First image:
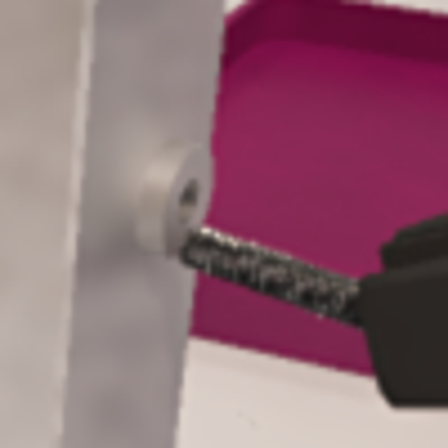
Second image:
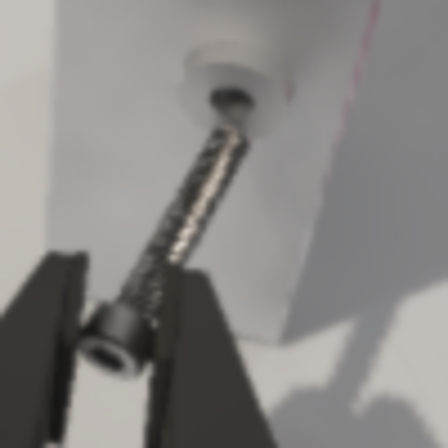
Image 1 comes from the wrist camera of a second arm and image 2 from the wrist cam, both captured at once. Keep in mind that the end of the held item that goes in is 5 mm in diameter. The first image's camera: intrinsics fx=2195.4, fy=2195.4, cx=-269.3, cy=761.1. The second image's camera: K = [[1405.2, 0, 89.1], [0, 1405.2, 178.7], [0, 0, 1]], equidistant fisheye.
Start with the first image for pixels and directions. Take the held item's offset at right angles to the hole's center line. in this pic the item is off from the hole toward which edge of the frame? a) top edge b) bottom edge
b
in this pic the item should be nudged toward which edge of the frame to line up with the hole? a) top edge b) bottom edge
a
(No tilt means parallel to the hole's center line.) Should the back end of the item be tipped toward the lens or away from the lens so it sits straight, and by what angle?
Away from the lens, 10°
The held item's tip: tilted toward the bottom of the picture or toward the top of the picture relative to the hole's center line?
Up
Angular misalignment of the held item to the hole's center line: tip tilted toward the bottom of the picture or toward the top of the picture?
Up
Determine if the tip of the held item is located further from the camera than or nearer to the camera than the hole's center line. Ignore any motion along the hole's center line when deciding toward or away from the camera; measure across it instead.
Further
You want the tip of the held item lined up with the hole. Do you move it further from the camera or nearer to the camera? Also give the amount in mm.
Nearer, 3.0 mm
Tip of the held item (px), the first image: (191, 245)
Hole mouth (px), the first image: (188, 202)
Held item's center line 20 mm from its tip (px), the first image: (339, 298)
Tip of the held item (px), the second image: (231, 138)
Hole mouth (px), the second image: (231, 102)
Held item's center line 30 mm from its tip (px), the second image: (117, 341)
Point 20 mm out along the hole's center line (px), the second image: (192, 244)
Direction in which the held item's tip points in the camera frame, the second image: [0.44, -0.71, 0.55]
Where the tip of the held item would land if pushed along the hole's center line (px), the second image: (232, 134)
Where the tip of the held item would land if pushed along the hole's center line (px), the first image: (186, 244)
